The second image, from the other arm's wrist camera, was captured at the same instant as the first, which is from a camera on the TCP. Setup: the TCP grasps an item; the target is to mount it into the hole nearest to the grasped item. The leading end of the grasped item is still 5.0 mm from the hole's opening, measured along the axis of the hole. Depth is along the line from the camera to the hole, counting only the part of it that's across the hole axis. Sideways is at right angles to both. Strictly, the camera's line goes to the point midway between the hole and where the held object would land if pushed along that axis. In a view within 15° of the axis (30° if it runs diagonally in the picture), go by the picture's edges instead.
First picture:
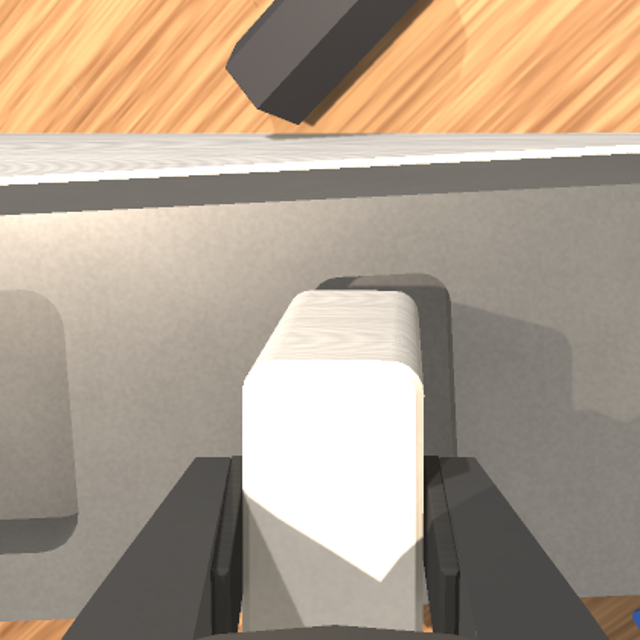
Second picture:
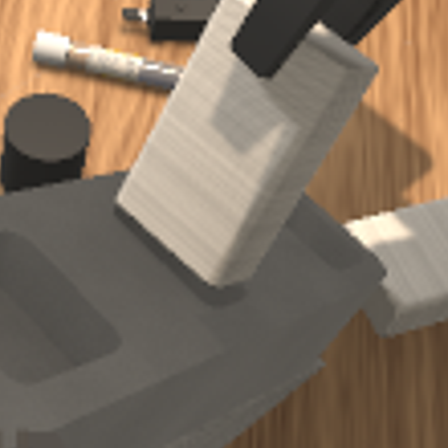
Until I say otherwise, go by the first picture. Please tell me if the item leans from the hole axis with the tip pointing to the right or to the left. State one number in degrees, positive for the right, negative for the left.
+1
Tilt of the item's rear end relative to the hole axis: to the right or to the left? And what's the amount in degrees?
left, 1°
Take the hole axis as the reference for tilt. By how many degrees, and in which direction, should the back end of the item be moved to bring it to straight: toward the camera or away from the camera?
4°, away from the camera
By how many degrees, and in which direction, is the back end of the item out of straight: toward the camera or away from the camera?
4°, toward the camera
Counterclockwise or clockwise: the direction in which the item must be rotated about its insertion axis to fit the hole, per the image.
counterclockwise
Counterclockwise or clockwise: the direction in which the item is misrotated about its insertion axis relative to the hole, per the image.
clockwise
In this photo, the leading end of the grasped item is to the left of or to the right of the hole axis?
left
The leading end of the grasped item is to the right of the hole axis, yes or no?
no
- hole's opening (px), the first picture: (384, 406)
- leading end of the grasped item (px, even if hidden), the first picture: (352, 418)
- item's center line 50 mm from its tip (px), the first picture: (335, 521)
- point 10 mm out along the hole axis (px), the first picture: (385, 427)
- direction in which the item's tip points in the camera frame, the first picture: [0.05, -0.05, 1.00]
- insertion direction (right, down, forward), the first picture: [0.02, -0.13, 0.99]
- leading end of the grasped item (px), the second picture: (181, 238)
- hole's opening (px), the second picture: (180, 251)
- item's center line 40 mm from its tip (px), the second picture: (264, 94)
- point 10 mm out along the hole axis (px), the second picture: (201, 220)
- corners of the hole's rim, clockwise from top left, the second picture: (106, 207), (150, 197), (253, 295), (212, 311)
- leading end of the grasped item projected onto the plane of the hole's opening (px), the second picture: (170, 254)
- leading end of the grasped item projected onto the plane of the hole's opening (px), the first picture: (353, 408)
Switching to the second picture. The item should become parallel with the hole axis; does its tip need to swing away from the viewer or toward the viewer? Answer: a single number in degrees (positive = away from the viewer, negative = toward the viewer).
0
